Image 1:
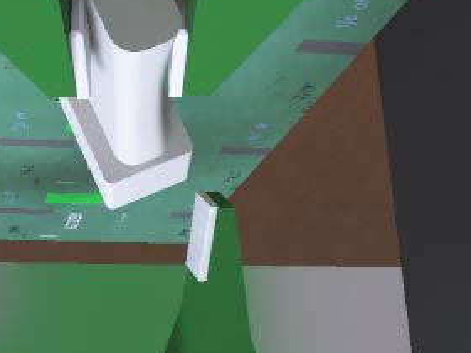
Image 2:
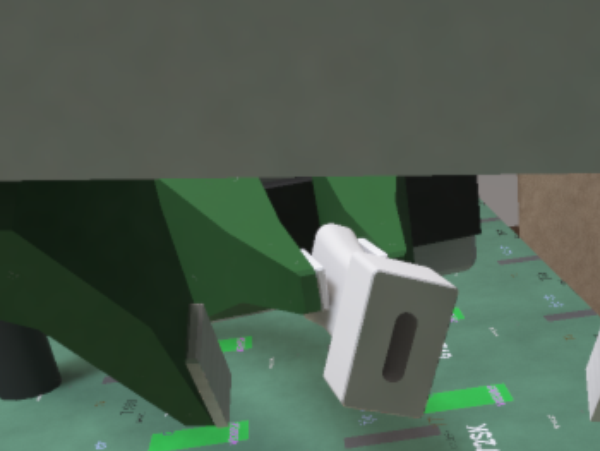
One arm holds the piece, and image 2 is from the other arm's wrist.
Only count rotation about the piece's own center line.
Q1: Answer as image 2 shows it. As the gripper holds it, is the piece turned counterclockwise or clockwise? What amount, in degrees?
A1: clockwise, 23°
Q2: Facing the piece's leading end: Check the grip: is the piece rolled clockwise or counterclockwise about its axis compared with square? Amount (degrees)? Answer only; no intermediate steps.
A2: clockwise, 23°
